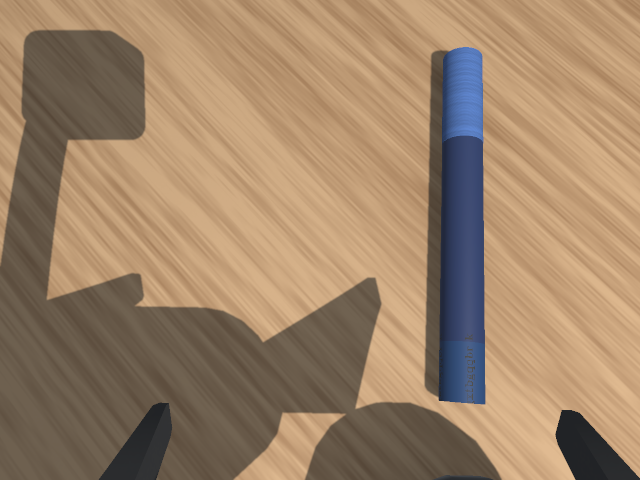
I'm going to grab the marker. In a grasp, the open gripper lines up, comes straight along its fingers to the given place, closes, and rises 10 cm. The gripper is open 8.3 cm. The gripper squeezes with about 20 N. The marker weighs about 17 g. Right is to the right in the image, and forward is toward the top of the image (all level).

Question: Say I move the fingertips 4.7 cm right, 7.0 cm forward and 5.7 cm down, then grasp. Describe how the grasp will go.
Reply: The fingers miss it, and close on air.

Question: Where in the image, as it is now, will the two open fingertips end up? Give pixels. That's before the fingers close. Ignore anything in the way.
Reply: (361, 199) and (595, 203)

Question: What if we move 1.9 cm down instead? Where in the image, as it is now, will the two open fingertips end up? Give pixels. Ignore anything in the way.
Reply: (191, 411) and (524, 417)
